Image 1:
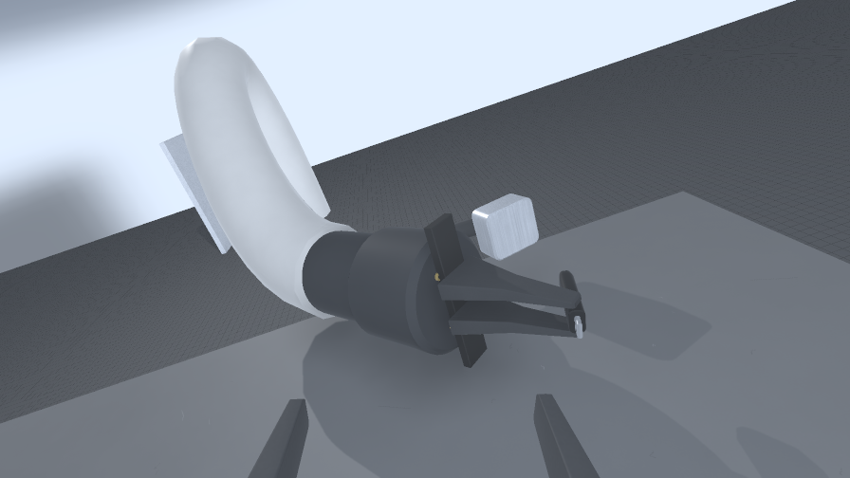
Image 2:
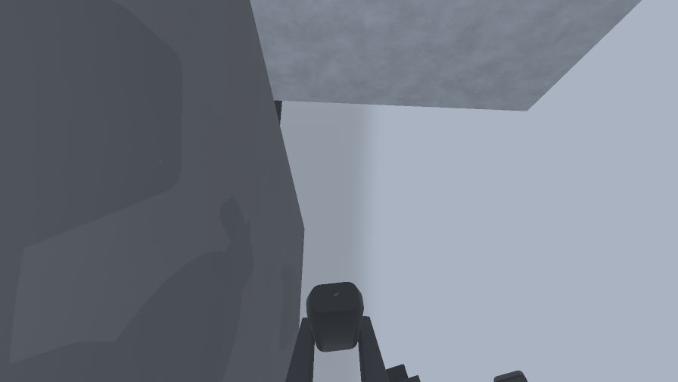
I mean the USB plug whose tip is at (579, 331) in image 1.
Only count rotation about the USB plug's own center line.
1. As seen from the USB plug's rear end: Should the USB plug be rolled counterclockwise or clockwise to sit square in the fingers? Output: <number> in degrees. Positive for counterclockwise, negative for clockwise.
-4.9
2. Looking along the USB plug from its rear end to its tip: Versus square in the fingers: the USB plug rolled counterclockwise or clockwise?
Counterclockwise
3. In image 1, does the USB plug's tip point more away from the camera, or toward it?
Toward
